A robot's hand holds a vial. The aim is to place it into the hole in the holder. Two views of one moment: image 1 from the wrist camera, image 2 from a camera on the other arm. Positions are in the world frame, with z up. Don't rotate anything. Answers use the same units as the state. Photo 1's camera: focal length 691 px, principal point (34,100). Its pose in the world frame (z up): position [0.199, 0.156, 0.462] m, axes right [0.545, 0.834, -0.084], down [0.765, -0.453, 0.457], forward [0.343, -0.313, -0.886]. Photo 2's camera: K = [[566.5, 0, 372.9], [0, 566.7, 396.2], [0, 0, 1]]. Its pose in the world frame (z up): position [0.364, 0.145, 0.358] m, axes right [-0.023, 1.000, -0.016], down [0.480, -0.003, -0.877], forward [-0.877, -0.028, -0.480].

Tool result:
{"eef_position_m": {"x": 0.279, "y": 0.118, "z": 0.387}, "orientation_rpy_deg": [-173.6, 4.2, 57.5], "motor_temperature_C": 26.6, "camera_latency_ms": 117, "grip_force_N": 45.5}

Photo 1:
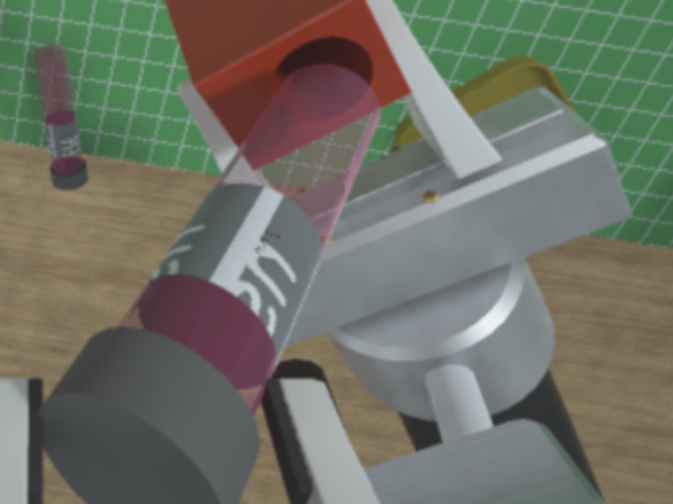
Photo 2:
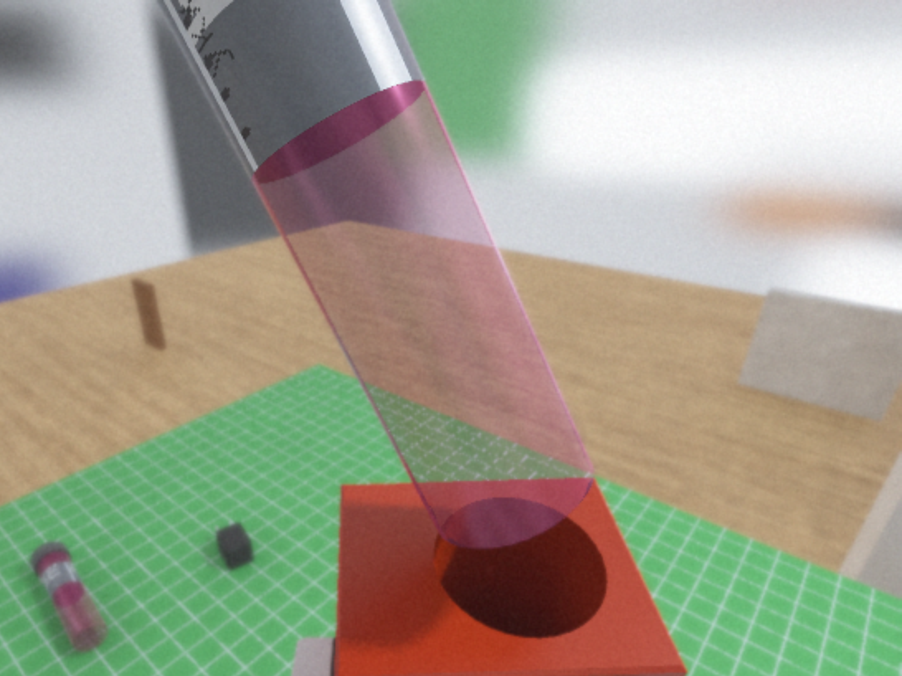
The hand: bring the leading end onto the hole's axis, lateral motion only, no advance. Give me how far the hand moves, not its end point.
{"x": 0.001, "y": 0.002, "z": 0.000}
